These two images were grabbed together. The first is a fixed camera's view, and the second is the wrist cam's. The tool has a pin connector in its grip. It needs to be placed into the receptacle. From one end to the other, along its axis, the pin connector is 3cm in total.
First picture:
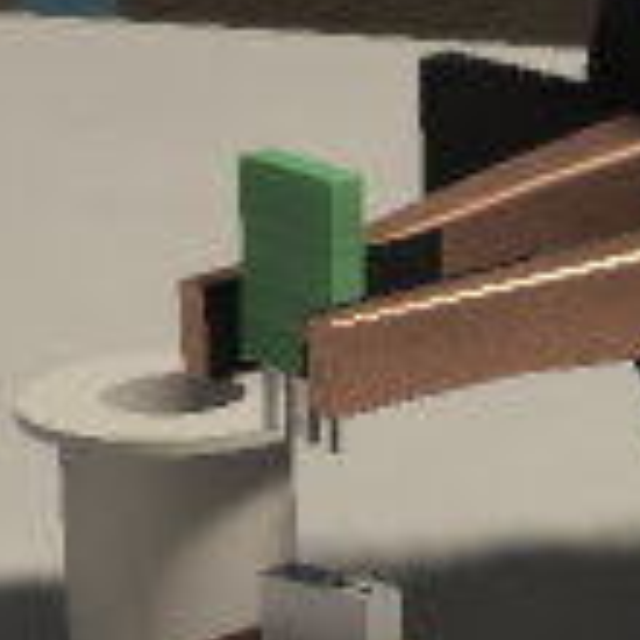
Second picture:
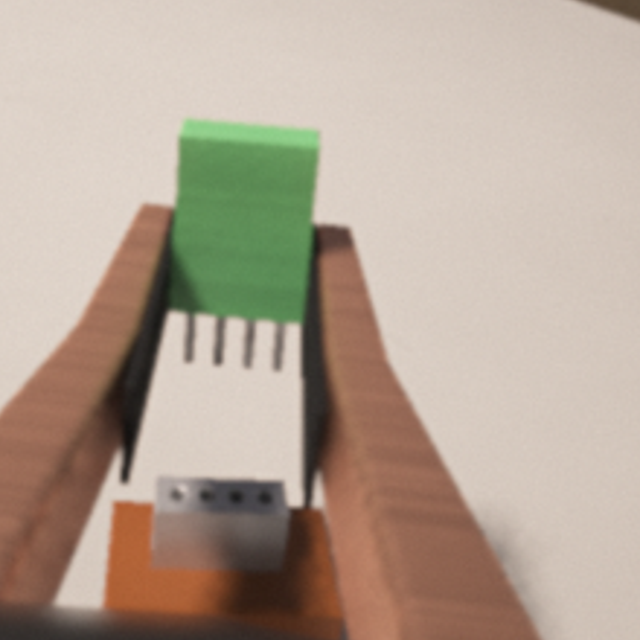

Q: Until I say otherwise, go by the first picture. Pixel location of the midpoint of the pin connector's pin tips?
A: x=302, y=440
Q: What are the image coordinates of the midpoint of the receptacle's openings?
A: x=328, y=580
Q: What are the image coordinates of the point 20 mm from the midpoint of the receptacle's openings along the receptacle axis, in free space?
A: x=321, y=400
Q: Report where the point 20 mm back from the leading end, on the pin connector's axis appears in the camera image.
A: x=301, y=258
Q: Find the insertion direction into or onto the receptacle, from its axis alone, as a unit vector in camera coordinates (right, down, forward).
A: [0.04, 0.95, 0.31]
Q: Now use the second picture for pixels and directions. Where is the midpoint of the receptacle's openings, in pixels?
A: x=221, y=495
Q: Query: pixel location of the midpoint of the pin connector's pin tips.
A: x=232, y=364
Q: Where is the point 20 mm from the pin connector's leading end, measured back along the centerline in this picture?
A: x=244, y=214
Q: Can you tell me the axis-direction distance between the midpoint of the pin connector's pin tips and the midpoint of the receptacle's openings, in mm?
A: 16.4 mm
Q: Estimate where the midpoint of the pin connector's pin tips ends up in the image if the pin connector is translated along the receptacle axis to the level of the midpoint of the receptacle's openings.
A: x=220, y=475
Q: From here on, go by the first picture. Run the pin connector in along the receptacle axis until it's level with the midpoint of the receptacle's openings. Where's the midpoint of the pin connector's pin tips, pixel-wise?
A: x=308, y=587
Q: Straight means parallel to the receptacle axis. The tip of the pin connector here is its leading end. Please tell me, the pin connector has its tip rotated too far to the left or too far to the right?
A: Too far to the left.
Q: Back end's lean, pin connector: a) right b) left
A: a
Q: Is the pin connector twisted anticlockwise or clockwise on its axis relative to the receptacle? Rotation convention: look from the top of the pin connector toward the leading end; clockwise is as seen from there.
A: clockwise
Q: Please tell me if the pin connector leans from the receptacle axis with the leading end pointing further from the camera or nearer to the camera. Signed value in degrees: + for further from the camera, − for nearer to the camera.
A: 0
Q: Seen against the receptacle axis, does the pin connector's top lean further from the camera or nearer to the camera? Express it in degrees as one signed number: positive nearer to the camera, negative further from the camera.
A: 0
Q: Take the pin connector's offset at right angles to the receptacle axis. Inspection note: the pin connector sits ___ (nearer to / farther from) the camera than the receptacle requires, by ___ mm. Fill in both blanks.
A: Nearer to, 2.3 mm
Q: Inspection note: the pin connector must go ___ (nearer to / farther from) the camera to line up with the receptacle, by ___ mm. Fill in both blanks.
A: Farther from, 2.3 mm
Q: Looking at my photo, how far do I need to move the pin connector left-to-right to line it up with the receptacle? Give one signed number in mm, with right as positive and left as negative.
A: +2.2 mm
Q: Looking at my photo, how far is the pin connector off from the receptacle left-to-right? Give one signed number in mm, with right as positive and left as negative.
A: -2.2 mm
